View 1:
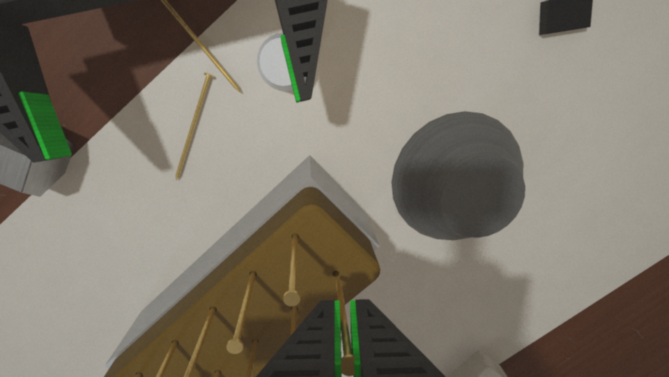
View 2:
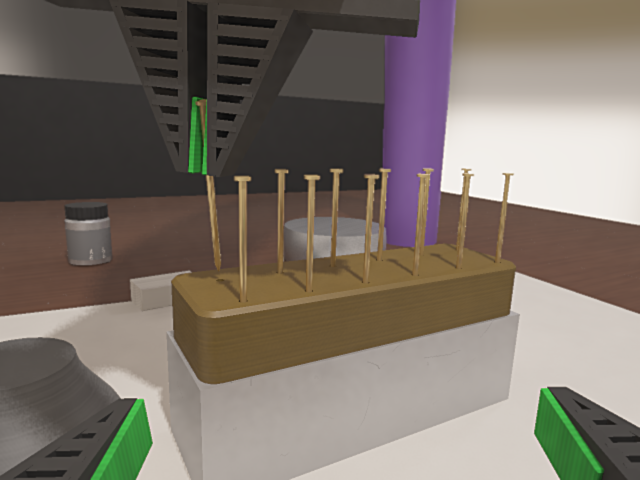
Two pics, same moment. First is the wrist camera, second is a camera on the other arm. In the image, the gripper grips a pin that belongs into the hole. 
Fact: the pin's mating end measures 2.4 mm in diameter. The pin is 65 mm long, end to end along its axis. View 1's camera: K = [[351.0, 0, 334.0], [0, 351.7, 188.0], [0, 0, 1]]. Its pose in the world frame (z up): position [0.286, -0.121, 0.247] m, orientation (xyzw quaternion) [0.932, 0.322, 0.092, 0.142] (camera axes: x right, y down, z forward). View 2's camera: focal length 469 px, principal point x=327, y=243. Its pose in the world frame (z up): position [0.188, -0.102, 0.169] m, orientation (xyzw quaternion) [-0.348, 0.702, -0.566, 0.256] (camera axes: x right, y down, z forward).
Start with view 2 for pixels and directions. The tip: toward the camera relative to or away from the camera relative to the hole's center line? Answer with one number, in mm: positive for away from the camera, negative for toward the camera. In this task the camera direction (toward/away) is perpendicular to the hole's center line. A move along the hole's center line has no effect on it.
0.6

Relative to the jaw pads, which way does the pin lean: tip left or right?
right

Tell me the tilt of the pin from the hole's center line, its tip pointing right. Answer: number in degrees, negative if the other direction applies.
4

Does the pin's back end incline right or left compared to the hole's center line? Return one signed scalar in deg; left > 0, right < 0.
4

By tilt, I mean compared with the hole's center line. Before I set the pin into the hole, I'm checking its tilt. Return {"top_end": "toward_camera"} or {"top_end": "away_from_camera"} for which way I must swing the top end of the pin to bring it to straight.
{"top_end": "away_from_camera"}
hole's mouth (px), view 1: x=335, y=273
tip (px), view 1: x=338, y=278
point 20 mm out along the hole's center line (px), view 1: x=340, y=302
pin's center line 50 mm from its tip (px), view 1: x=345, y=337
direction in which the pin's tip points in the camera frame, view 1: [-0.03, -0.09, 1.00]
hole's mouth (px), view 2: x=220, y=280
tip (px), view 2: x=218, y=271
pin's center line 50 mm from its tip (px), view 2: x=206, y=144
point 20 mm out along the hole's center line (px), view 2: x=219, y=229
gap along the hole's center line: 3.4 mm
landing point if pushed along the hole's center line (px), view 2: x=218, y=279
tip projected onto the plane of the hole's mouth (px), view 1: x=337, y=274
